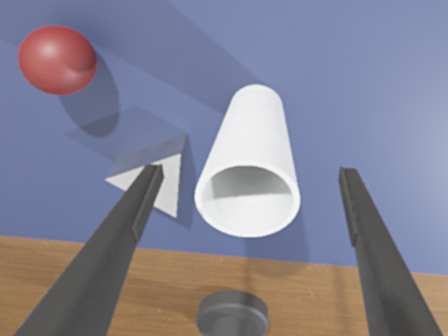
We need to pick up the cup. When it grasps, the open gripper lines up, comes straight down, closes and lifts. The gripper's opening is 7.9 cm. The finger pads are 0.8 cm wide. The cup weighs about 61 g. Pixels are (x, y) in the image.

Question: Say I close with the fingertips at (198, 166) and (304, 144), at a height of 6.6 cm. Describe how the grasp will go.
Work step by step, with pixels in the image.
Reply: Way in: clear.
The fingers overlap it by 4.6 cm from their tips.
Width at the pads: 6.0 cm
Once gripped, the pads press on it about 5° from head-on.
Weight: about 61 g
Center of mass: (253, 146), 0.1 cm horizontally from the middle of where it's gripped
The pads can hold that.
Answer: It's held firmly, and lifts cleanly.
